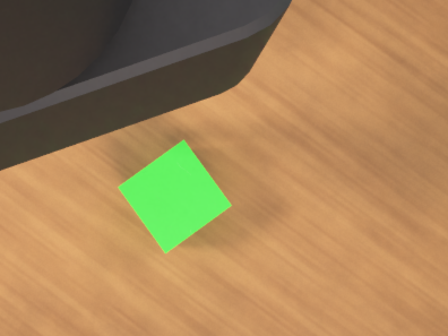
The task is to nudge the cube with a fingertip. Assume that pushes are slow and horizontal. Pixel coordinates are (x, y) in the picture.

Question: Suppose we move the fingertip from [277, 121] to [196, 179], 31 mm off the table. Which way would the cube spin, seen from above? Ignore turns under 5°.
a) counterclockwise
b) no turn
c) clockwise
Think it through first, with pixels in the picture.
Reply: In the picture, it goes mostly left.
The center of mass is at [174, 196].
The push's line passes through the center of mass.
Pushing left, through the center of mass, slides it with almost no turn.
Answer: b
